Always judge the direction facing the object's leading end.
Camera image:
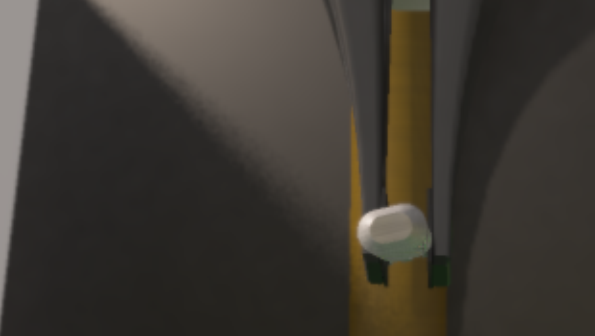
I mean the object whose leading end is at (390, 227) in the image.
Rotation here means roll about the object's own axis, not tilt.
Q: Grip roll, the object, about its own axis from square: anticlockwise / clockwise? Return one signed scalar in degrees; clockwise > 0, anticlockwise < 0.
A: -14

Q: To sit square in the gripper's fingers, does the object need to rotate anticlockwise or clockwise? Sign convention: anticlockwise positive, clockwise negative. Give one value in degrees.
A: -14
